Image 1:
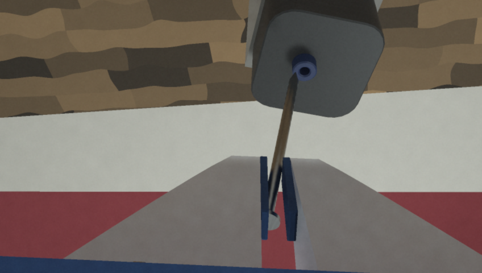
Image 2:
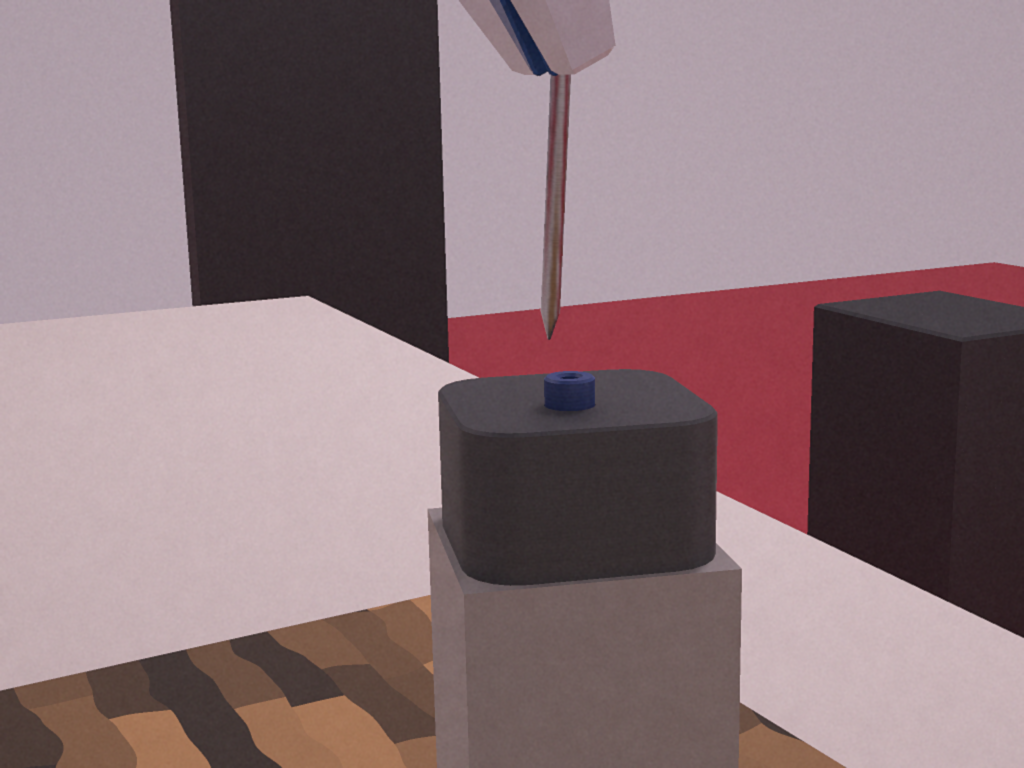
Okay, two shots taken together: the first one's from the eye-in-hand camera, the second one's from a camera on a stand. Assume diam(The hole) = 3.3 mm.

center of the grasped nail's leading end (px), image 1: [295, 72]
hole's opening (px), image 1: [304, 72]
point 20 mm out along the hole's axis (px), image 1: [307, 113]
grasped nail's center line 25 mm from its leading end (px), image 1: [284, 126]
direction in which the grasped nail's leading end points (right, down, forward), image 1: [0.19, -0.68, 0.71]
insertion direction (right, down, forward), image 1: [0.05, -0.70, 0.72]
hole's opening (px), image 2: [569, 375]
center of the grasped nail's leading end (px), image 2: [549, 339]
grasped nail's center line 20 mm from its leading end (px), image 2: [554, 209]
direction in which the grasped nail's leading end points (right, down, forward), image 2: [-0.03, 0.93, 0.36]
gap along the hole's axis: 6.9 mm
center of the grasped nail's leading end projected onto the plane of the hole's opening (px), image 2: [549, 383]
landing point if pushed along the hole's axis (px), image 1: [294, 59]
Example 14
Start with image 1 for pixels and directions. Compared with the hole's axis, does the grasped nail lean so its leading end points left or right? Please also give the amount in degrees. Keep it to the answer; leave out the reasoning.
8° right
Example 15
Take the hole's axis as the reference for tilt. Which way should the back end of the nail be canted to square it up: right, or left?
It should be canted right.
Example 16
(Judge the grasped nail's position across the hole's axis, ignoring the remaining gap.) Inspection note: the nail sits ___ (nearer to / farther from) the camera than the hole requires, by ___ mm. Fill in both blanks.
Nearer to, 5.3 mm
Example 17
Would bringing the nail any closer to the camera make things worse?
Yes
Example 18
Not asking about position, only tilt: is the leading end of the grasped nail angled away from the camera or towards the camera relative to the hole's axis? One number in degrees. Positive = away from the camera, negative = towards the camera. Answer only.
+1
